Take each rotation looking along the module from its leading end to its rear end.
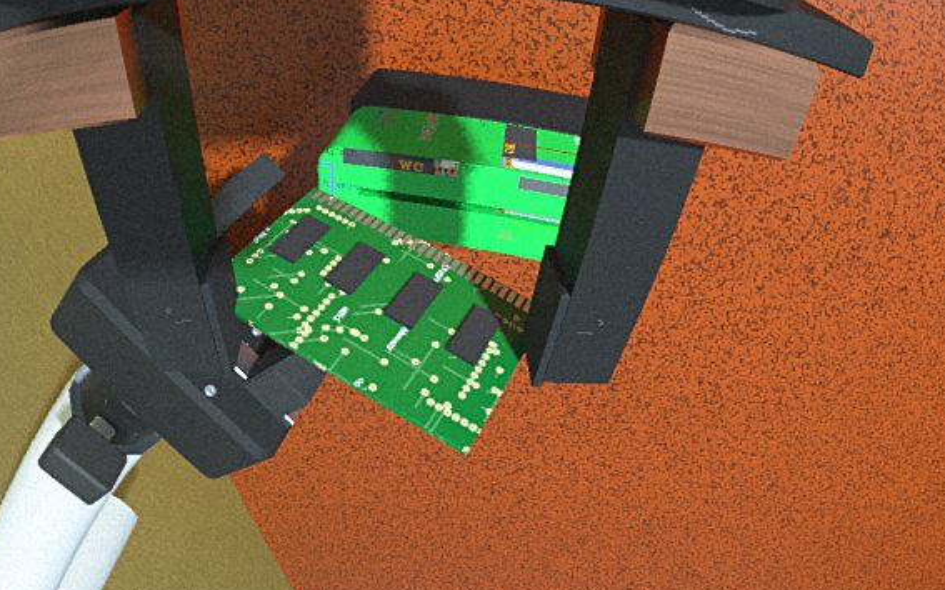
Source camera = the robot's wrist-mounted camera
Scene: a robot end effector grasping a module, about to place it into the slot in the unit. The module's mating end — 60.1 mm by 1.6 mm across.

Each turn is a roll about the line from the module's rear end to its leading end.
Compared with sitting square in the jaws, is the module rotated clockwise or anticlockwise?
anticlockwise

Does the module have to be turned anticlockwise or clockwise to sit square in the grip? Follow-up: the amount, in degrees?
8° clockwise
